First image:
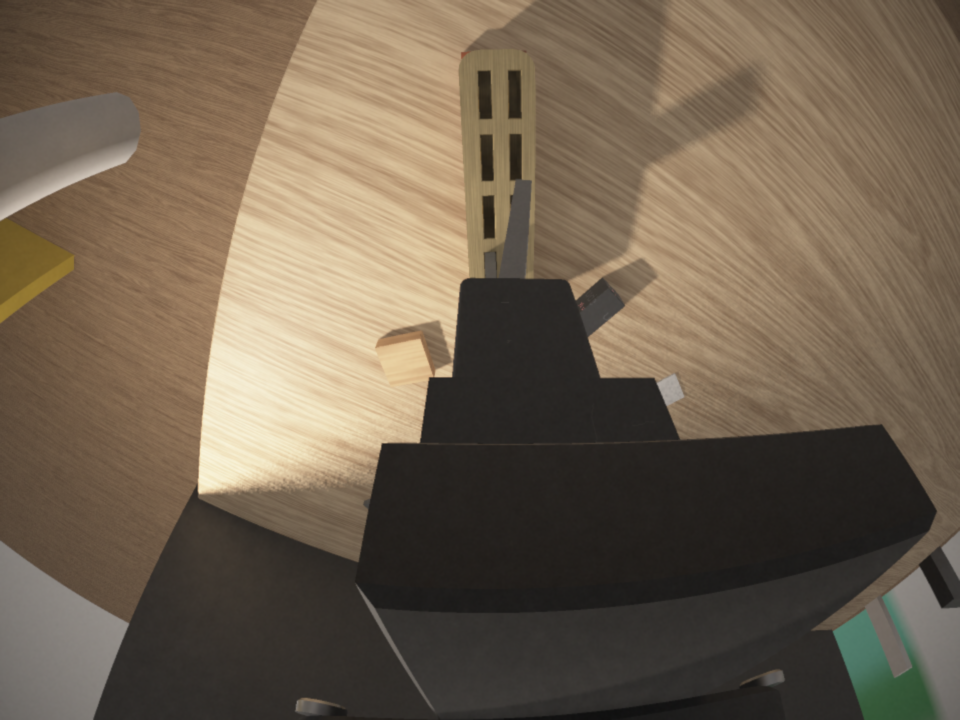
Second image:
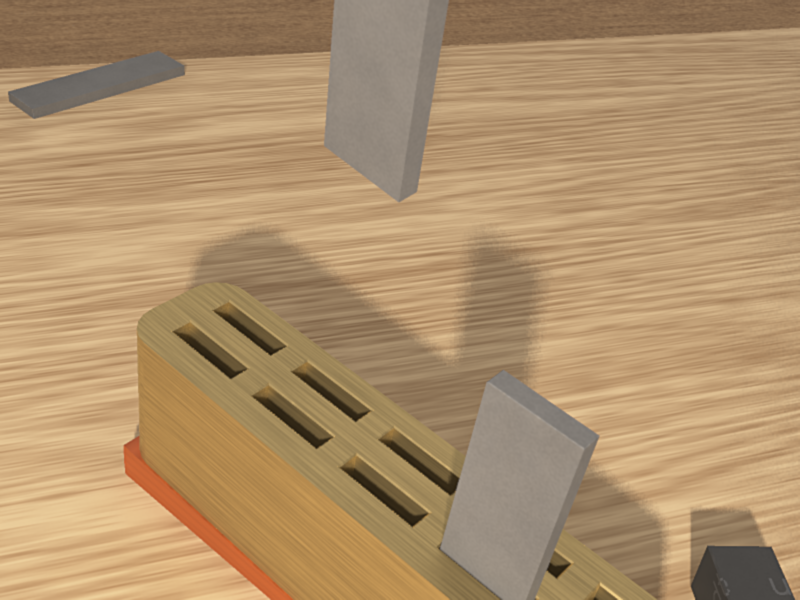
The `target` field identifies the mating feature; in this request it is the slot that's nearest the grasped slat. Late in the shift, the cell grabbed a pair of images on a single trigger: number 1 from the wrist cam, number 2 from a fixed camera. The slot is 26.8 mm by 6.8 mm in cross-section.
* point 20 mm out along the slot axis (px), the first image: (518, 165)
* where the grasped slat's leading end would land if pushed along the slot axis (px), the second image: (334, 402)
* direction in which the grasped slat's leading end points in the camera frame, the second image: [-0.11, 0.67, 0.73]
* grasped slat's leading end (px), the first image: (522, 210)
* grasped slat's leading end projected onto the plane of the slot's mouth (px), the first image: (510, 165)
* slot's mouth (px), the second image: (330, 389)
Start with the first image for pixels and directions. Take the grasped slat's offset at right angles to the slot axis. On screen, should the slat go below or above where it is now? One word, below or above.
above
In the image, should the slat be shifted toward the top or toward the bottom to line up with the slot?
Toward the top
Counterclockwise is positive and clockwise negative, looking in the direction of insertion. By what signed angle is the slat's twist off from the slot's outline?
-2°
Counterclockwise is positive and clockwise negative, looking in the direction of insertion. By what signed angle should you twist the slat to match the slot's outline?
+2°
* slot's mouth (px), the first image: (515, 157)
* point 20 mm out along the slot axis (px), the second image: (338, 339)
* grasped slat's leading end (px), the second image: (369, 169)
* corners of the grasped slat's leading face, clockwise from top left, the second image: (323, 146), (342, 137), (416, 192), (398, 203)
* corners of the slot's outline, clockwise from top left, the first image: (509, 134), (522, 134), (522, 180), (510, 180)
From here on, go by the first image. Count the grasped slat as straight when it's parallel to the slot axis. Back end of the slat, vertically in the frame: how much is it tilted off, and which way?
4°, down
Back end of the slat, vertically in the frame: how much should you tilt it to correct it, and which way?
4°, up
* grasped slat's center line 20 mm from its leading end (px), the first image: (519, 232)
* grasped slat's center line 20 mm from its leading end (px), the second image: (377, 100)
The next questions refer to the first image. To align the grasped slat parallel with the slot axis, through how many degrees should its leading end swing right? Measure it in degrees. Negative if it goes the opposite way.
-7
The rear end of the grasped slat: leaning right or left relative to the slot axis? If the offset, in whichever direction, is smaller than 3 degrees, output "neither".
left
